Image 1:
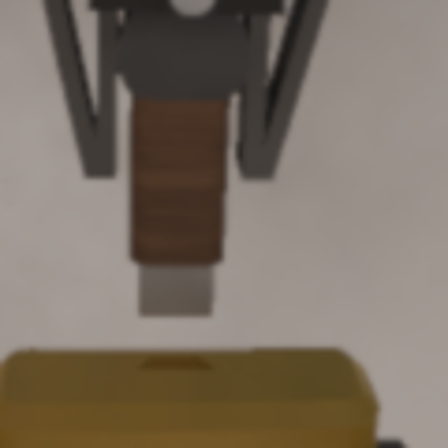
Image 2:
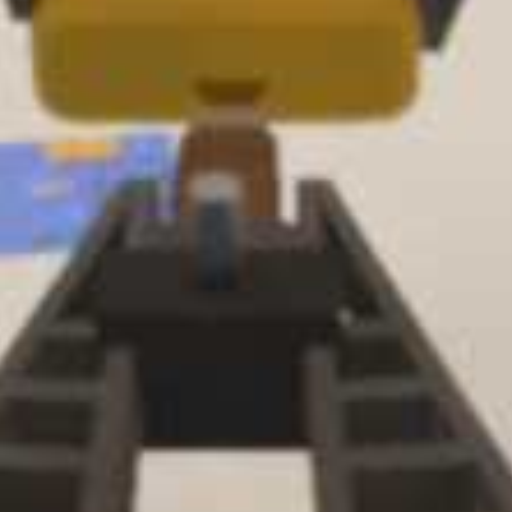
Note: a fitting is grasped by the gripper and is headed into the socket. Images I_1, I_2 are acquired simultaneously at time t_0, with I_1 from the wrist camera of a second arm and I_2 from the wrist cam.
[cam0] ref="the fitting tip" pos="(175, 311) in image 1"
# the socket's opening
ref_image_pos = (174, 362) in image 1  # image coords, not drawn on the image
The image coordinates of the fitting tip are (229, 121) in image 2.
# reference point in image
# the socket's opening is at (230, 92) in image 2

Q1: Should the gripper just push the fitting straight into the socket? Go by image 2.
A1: Yes. It's lined up and straight, so guide it straight in.
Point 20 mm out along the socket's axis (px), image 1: (176, 214)
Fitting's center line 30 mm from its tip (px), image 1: (181, 68)
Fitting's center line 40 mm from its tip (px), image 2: (223, 333)
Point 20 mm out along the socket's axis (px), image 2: (227, 177)
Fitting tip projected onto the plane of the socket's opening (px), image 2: (230, 92)
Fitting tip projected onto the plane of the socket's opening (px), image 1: (174, 362)
